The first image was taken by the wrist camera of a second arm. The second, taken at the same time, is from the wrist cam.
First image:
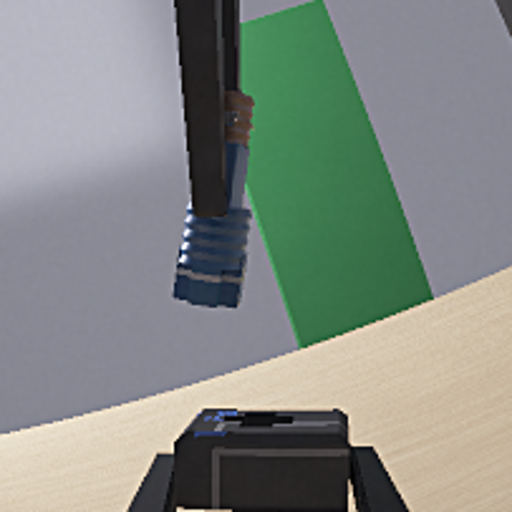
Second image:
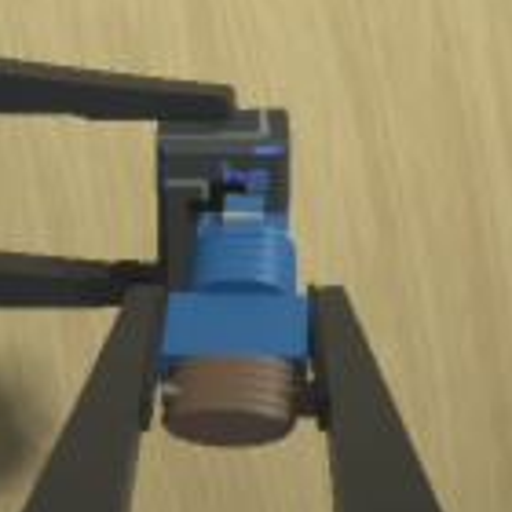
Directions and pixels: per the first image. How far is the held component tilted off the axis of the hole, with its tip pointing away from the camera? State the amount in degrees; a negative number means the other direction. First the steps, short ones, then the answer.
If it were straight, the held component would be seen about 85° from end-on
It's seen about 81° from end-on
Its tail end leans 85 - 81 = 4° toward the camera, so its tip points away from the camera
Answer: 4

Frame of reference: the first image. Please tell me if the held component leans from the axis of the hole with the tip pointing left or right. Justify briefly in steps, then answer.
Tip at [206, 302]
30 mm back along its center line: [226, 160]
If it were straight, that would be at [206, 160]
The difference has a component of 20.5 px right
At about 4.76 px/mm, that's 20.5 / 4.76 = 4.3 mm
Its tail end leans asin(4.3 / 30) = 8° that way, so its tip points left
Answer: left

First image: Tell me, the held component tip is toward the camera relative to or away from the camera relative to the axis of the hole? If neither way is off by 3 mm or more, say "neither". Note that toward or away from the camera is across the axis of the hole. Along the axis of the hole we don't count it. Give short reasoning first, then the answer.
The first image: tip at [206, 302], hole at [258, 419]
The second image: tip at [245, 226], hole at [226, 215]
Let g be the gap along the axis, d the offset away from the first image's camera, and s the offset to the right in the first image
s ≈ -10.6 mm
In the first image it looks 24.8 mm out along the axis: 0.97 g + 0.23 d + 0.01 s = 24.8
In the second image it looks 2.9 mm across the axis (right is positive): 0.99 d + 0.15 s = 2.9
Solving: g = 24.6 mm, d = 4.5 mm
Answer: away

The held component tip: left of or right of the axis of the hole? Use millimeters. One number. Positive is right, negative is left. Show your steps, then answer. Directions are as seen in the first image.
Tip at [206, 302], hole at [258, 419]
Gap along the axis ≈ 24.4 mm
Pushed straight in, it lands at [206, 414]
Its miss has a component of 51.9 px left
Scale that way ≈ 4.87 px/mm
Offset = 51.9 / 4.87 = 10.7 mm
Answer: -10.7

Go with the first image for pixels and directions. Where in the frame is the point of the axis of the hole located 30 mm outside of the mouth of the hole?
[258, 276]

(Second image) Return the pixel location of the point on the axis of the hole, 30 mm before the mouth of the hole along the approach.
[224, 303]

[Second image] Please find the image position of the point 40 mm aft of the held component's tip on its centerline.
[229, 408]

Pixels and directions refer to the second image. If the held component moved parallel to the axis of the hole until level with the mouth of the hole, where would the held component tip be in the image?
[244, 161]
